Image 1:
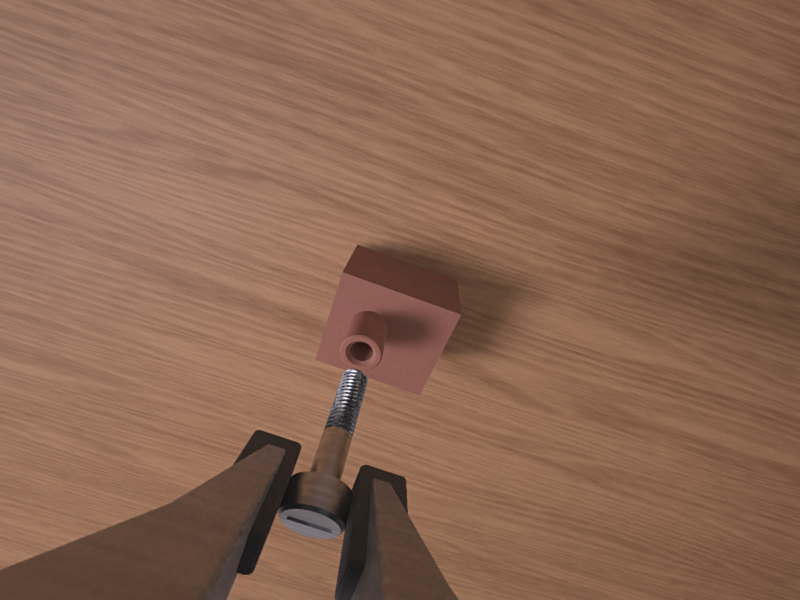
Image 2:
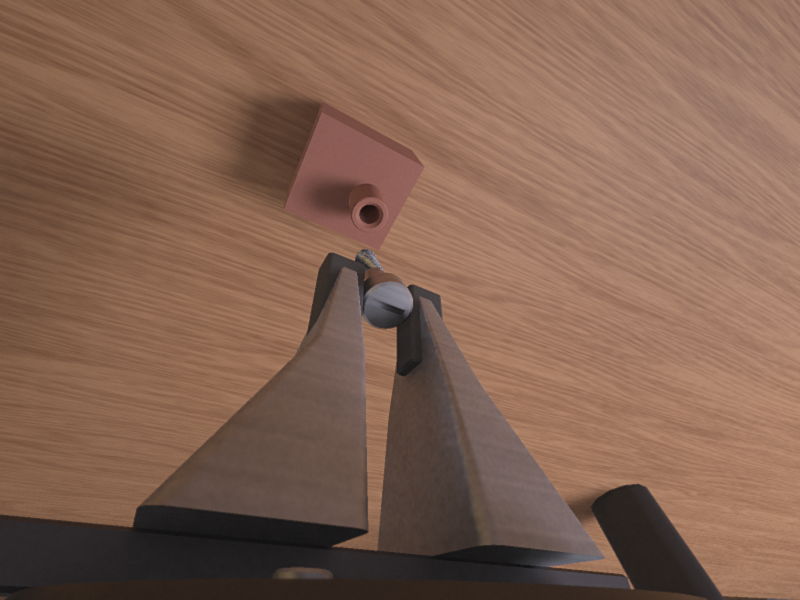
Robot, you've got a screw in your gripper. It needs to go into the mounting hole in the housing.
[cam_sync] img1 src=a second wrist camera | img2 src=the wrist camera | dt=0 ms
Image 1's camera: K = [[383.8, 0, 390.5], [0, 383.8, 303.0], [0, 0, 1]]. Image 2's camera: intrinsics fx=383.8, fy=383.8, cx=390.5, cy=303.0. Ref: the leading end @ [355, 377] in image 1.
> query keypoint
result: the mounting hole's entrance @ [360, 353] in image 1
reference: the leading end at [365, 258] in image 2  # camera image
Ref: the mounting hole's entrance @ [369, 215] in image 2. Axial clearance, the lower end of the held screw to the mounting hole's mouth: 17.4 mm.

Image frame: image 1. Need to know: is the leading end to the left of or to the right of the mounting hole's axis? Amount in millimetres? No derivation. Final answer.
Right, 0.4 mm
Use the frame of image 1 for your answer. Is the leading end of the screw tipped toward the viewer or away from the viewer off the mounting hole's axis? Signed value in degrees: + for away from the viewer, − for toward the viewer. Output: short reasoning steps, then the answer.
If it were straight, the screw would be seen about 41° from end-on
It's seen about 50° from end-on
Its rear end leans 50 - 41 = 9° away from the viewer, so its leading end points toward the viewer
=> -9
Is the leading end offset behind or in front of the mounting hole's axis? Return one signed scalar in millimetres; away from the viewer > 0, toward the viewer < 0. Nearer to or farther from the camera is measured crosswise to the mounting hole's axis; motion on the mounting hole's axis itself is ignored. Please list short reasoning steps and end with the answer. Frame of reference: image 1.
Image 1: leading end at [355, 377], mounting hole at [360, 353]
Image 2: leading end at [365, 258], mounting hole at [369, 215]
Let g be the gap along the axis, d the offset away from image 1's camera, and s the offset to the right in image 1
s ≈ 0.4 mm
In image 1 it looks 5.3 mm out along the axis: 0.61 g + 0.8 d = 5.3
In image 2 it looks 11.3 mm out along the axis: 0.38 g - 0.75 d - 0.54 s = 11.3
Solving: g = 17.3 mm, d = -6.6 mm
=> -6.6
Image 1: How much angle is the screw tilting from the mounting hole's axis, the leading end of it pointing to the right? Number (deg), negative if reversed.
1
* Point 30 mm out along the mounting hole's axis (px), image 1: [335, 439]
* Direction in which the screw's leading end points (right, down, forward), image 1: [0.16, -0.60, 0.78]
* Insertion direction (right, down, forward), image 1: [0.11, -0.47, 0.88]
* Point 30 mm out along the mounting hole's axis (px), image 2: [380, 260]
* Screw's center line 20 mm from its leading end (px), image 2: [377, 285]
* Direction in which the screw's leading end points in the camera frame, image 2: [-0.21, -0.43, 0.88]
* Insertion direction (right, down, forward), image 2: [-0.13, -0.56, 0.81]
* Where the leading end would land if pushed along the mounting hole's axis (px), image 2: [360, 233]
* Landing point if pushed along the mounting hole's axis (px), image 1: [367, 335]
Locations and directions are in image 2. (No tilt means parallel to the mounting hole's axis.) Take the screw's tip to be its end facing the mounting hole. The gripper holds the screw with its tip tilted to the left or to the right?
The tip is tilted to the left.
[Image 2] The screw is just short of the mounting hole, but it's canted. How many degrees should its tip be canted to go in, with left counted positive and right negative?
-6°
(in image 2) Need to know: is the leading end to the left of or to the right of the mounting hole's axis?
Left
